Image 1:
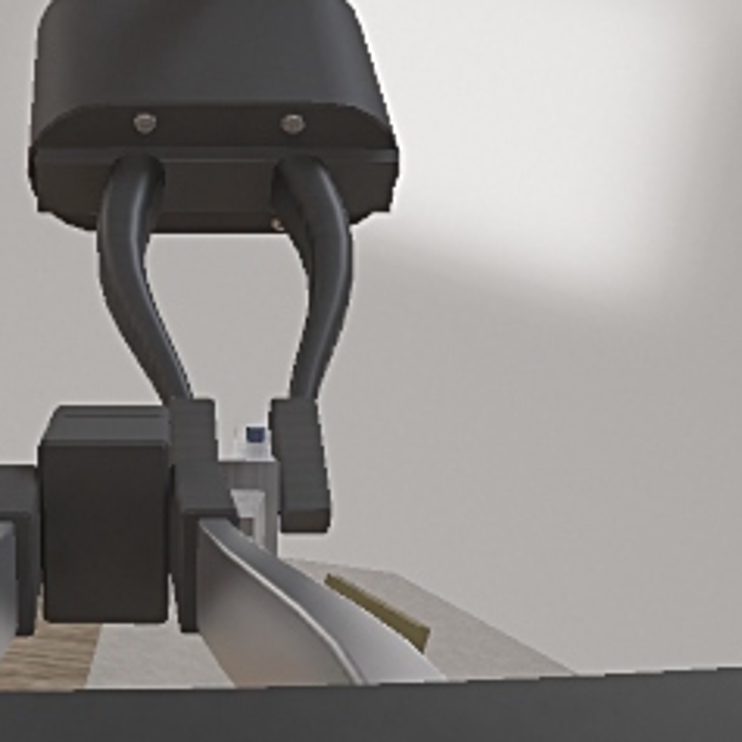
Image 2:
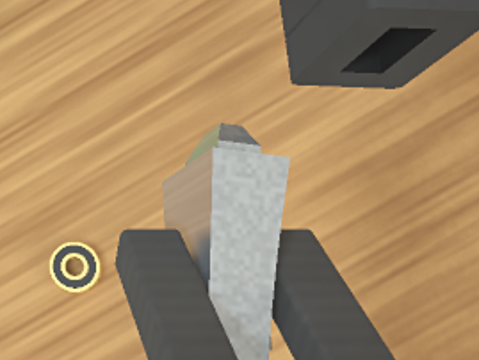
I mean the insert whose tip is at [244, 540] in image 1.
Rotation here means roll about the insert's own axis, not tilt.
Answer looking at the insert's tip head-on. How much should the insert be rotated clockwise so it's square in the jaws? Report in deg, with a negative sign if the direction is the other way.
-1
